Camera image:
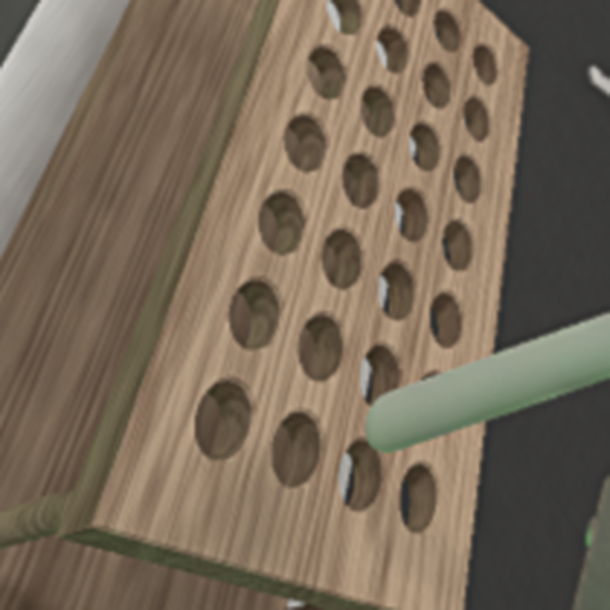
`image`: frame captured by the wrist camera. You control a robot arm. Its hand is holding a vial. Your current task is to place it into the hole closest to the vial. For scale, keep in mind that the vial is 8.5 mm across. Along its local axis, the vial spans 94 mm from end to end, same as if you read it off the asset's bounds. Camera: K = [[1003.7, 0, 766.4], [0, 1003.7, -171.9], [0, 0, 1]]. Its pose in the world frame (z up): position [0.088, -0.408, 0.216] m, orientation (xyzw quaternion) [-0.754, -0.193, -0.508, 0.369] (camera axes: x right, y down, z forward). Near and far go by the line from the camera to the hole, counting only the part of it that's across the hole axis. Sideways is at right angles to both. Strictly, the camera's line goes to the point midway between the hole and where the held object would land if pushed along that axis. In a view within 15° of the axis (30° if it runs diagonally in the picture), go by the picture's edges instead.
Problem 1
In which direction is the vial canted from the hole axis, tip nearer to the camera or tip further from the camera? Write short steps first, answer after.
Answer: If it were straight, the vial would be seen about 50° from end-on
It's seen about 52° from end-on
Its tail end leans 52 - 50 = 2° further from the camera, so its tip points nearer to the camera
=> Nearer
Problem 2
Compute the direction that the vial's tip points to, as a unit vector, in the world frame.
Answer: [0.00, -0.06, -1.00]
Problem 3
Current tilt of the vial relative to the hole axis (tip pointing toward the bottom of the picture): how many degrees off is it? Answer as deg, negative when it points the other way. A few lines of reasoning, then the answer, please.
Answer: Tip at (371, 429)
30 mm back along its center line: (535, 371)
If it were straight, that would be at (534, 383)
The difference has a component of 11.3 px toward the top of the picture
At about 7.3 px/mm, that's 11.3 / 7.3 = 1.5 mm
Its tail end leans asin(1.5 / 30) = 3° that way, so its tip points toward the bottom of the picture
=> +3
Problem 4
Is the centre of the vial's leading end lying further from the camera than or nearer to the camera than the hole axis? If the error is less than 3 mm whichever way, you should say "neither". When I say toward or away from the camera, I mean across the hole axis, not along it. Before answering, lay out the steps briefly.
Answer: Tip at (371, 429), hole at (299, 448)
Gap along the axis ≈ 15.5 mm
Pushed straight in, it lands at (291, 451)
Its miss has a component of 7.6 px nearer to the camera
Scale that way ≈ 4.81 px/mm
Offset = 7.6 / 4.81 = 1.6 mm
=> neither
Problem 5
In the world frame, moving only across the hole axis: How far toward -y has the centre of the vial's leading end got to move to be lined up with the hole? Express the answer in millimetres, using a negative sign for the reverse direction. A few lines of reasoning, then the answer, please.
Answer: Move toward the bottom of the picture ≈ -0.1 mm, along [0.42, -0.91, 0.00]
Move further from the camera ≈ 1.6 mm, along [0.91, 0.42, 0.00]
y: -0.1 × -0.91 + 1.6 × 0.42 = 0.8 mm
=> -0.8
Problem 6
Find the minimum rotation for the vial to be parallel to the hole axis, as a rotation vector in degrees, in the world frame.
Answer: [3, 0, 0]
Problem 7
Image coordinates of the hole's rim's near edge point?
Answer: (273, 455)
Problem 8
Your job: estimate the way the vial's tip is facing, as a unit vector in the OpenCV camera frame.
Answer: [-0.90, 0.39, 0.16]
